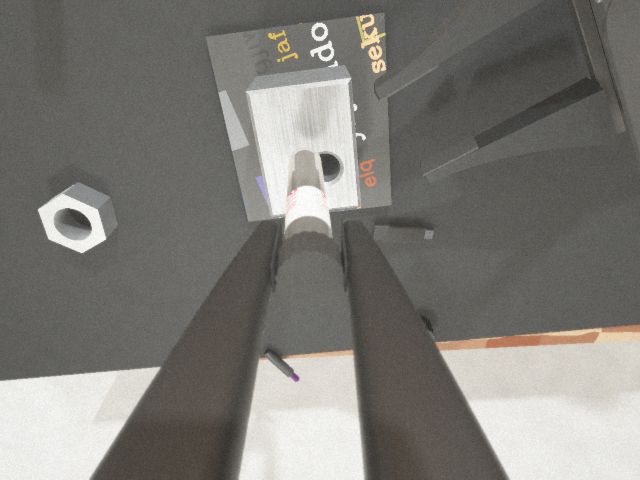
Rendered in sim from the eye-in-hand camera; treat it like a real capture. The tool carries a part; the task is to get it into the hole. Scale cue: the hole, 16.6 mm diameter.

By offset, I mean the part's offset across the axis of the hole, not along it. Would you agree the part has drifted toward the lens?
Yes
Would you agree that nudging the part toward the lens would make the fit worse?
Yes
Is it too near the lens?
Yes
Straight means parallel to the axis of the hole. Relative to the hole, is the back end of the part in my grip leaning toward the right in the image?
Yes
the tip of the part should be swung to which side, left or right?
right
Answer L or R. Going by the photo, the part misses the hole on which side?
L
